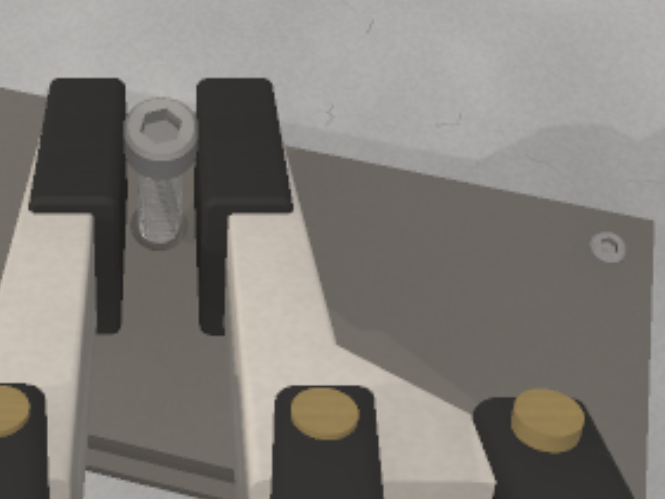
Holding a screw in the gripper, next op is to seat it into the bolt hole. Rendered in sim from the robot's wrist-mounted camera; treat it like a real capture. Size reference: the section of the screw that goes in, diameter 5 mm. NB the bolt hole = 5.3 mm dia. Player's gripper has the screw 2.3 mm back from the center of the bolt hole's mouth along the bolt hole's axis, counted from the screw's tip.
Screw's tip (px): (159, 225)
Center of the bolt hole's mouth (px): (159, 225)
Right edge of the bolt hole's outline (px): (181, 225)
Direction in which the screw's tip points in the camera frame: [0.00, 0.50, 0.87]
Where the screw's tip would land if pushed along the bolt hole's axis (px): (159, 234)

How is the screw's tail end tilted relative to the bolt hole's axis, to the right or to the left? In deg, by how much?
0 degrees

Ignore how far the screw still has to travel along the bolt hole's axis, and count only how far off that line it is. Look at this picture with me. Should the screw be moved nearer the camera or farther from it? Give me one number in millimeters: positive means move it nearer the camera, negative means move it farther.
-1.3 mm

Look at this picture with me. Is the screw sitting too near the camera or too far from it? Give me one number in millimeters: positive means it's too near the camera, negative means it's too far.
+1.3 mm

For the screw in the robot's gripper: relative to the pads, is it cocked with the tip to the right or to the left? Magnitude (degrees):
Left, 1 degree
